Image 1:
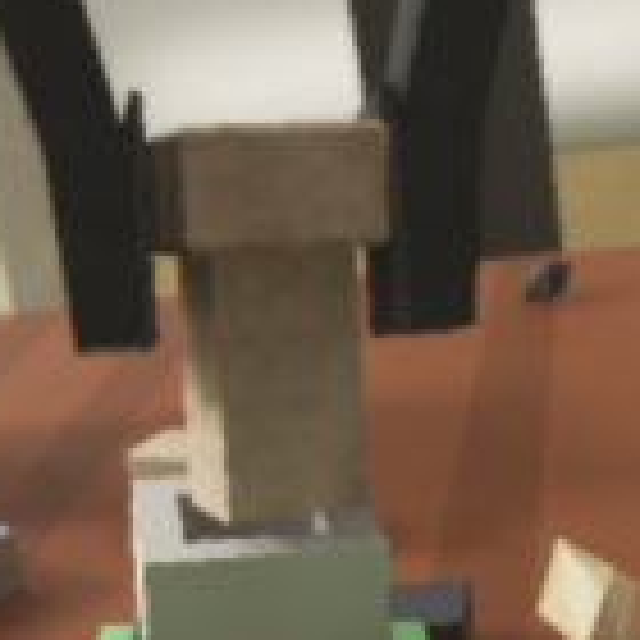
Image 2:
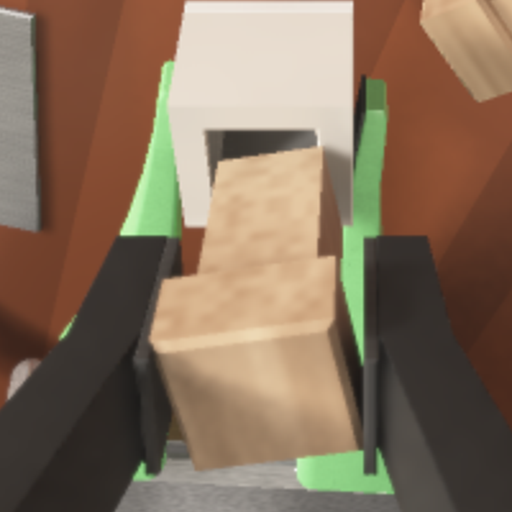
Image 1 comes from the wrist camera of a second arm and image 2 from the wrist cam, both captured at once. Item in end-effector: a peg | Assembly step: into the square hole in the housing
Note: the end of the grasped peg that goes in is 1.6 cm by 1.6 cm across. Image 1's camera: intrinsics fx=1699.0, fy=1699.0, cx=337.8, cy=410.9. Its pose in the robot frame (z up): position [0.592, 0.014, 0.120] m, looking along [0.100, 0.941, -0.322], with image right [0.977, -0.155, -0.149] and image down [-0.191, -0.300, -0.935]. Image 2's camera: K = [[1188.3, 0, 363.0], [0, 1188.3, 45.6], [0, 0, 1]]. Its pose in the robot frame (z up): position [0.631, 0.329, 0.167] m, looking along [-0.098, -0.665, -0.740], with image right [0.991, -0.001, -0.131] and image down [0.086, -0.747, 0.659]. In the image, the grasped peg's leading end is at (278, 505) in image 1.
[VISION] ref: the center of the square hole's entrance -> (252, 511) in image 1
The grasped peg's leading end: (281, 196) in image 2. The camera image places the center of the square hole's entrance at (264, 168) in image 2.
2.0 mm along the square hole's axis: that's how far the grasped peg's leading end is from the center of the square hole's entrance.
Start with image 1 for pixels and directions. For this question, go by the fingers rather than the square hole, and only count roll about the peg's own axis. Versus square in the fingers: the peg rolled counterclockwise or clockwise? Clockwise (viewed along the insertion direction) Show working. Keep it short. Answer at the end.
Across its leading end, its midline runs from (209, 512) to (345, 498)
Square in the fingers, that would run from (207, 510) to (348, 499)
So it's rolled about 10° counterclockwise
So: Counterclockwise
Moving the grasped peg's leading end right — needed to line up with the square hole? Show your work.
Leading end at (278, 505), square hole at (252, 511)
Gap along the axis ≈ 2.0 mm
Pushed straight in, it lands at (279, 521)
Its miss has a component of 26.1 px right
Scale that way ≈ 8.81 px/mm
Offset = 26.1 / 8.81 = 3.0 mm
So: No
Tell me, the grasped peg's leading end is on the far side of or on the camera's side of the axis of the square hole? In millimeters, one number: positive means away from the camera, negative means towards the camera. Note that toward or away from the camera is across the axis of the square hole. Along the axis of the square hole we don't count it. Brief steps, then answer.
Image 1: leading end at (278, 505), square hole at (252, 511)
Image 2: leading end at (281, 196), square hole at (264, 168)
Let g be the gap along the axis, d the offset away from image 1's camera, and s the offset to the right in image 1
s ≈ 3.0 mm
In image 1 it looks 0.5 mm out along the axis: 0.94 g + 0.35 d = 0.5
In image 2 it looks 3.9 mm out along the axis: 0.73 g - 0.68 d - 0.01 s = 3.9
Solving: g = 1.9 mm, d = -3.7 mm
So: -3.7
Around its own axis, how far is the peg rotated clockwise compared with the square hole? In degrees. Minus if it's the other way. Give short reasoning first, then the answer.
Across its leading end, its midline runs from (209, 512) to (345, 498)
Matched to the square hole, that would run from (207, 510) to (348, 499)
So it's rolled about 10° counterclockwise
So: -10
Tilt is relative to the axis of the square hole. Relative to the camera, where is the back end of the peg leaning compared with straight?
Away from the camera
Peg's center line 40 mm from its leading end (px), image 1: (257, 145)
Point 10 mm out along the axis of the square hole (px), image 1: (249, 428)
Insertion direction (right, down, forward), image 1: [0.02, 0.95, 0.30]
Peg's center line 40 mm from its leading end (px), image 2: (261, 392)
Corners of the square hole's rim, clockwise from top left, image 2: (206, 131), (316, 131), (319, 204), (215, 204)
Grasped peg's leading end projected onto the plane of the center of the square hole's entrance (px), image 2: (282, 186)
